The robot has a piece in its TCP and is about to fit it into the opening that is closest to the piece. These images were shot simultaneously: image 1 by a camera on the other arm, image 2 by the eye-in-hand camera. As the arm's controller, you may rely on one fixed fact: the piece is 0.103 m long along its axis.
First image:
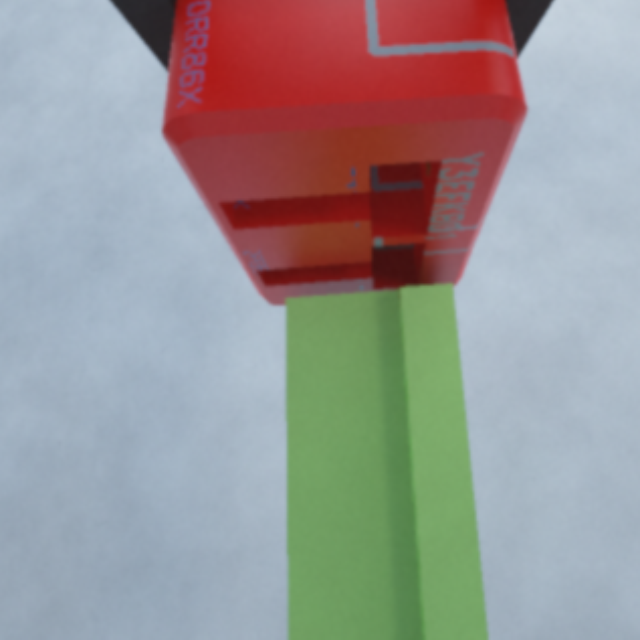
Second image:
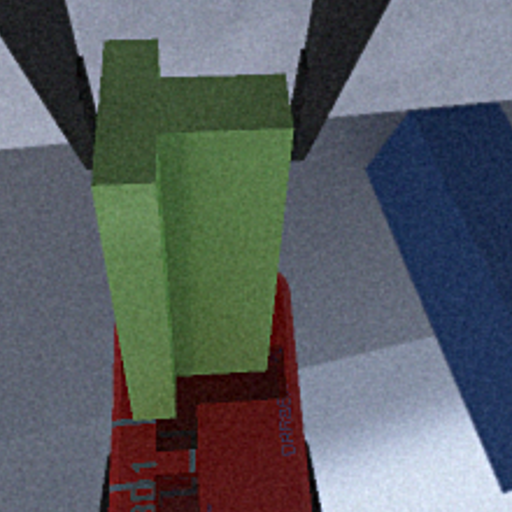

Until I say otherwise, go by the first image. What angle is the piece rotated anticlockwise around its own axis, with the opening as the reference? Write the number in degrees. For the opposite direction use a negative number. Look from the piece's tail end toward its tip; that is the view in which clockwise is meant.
0
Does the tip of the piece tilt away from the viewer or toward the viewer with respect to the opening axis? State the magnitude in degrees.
toward, 11°
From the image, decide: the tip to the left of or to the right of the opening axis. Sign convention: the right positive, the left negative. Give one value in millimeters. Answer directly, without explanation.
5.6
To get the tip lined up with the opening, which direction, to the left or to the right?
left
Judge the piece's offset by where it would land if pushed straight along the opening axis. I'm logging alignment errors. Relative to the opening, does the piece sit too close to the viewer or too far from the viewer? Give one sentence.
It sits too far from the viewer.
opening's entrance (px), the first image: [341, 272]
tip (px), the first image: [366, 293]
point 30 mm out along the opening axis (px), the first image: [347, 425]
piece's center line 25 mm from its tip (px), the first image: [373, 417]
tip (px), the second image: [200, 349]
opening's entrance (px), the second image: [220, 375]
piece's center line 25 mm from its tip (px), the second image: [199, 306]
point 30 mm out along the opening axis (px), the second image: [222, 346]
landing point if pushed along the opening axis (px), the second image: [200, 352]
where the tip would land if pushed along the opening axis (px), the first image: [366, 278]
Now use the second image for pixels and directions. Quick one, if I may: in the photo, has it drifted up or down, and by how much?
Up, 5.9 mm
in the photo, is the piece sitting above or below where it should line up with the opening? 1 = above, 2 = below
1
